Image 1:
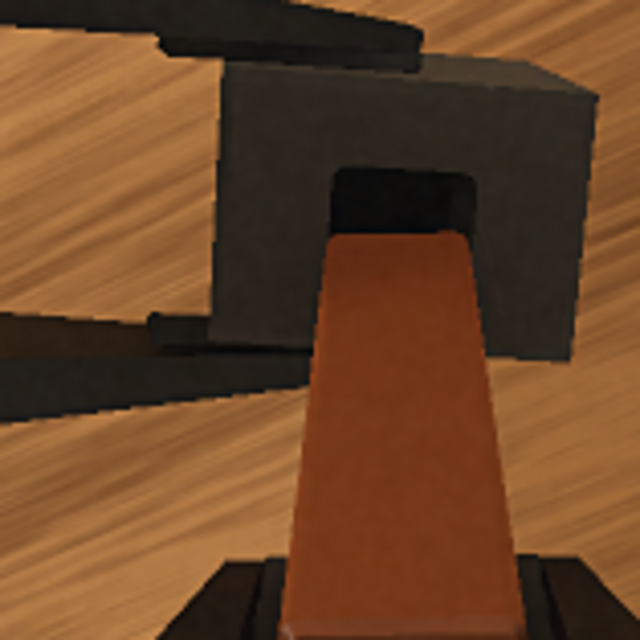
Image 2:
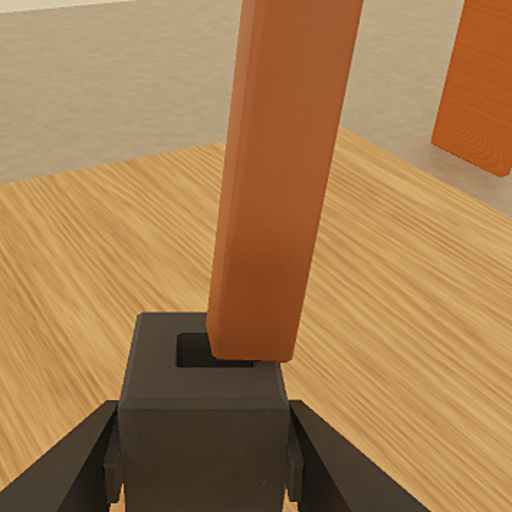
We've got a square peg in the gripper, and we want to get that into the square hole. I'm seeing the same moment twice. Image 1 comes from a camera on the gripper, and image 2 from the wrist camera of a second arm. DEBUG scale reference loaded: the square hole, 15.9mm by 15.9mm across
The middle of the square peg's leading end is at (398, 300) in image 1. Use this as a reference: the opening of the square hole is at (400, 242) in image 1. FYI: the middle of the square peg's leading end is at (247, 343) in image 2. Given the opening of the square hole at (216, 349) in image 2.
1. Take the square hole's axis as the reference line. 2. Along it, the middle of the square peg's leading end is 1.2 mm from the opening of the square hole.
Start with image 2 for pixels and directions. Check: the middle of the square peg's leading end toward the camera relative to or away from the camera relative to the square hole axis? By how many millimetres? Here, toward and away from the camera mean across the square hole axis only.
0 mm
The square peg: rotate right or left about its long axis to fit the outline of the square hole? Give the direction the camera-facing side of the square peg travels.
left
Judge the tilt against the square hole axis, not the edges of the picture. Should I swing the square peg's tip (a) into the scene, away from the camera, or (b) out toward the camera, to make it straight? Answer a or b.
b
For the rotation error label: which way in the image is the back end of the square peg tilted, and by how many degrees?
Right, 6°
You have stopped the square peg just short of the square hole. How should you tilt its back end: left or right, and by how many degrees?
Left, 6°
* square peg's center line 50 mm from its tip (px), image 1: (400, 461)
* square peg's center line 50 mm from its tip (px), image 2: (290, 62)
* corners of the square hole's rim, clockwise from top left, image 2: (176, 332), (253, 332), (259, 368), (174, 368)
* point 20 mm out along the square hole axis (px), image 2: (216, 250)
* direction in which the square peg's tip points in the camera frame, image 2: [-0.11, 0.82, 0.56]
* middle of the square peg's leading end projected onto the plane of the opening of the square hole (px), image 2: (247, 349)
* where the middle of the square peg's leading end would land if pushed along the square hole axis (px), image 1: (397, 298)
